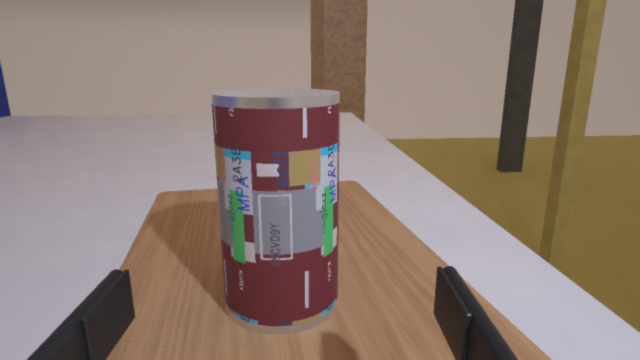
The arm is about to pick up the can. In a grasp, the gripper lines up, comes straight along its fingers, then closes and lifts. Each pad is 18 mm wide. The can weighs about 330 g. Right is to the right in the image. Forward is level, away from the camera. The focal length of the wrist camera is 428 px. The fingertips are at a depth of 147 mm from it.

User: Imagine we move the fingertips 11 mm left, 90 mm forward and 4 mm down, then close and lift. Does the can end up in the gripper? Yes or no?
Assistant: Yes
